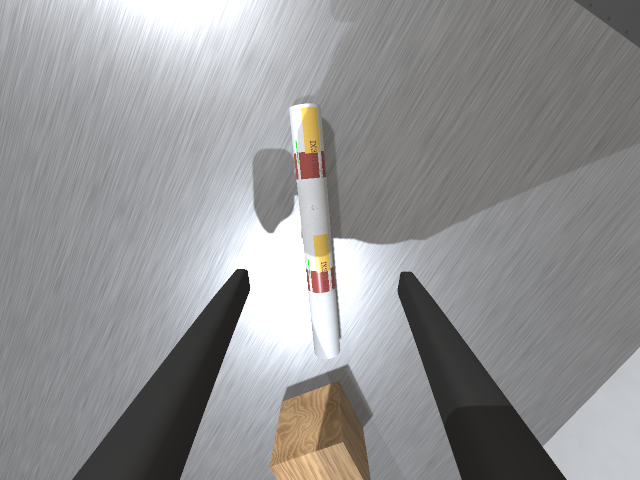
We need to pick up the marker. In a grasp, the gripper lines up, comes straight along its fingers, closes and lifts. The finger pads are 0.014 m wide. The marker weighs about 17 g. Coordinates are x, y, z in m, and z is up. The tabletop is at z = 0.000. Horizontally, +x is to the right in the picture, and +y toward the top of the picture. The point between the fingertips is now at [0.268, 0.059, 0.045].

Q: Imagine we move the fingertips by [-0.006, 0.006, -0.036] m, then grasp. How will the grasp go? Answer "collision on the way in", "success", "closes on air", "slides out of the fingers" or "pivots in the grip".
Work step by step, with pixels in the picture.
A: Open fingertips: [255, 244] and [372, 246]
Their height above the table: 0.008 m
Way in: clear.
The fingers overlap it by 0.010 m from their tips.
Width at the pads: 0.016 m
Once gripped, the pads press on it about 10° from head-on.
Weight: about 17 g
Center of mass: [317, 242]
The pads can hold that.
Answer: success

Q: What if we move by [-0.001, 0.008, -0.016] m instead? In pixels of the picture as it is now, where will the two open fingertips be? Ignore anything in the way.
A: [253, 251] and [388, 253]

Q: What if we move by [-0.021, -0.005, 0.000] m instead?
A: [202, 288] and [350, 291]

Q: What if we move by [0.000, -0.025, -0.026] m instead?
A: [264, 304] and [383, 306]

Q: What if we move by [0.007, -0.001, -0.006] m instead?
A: [268, 276] and [410, 278]
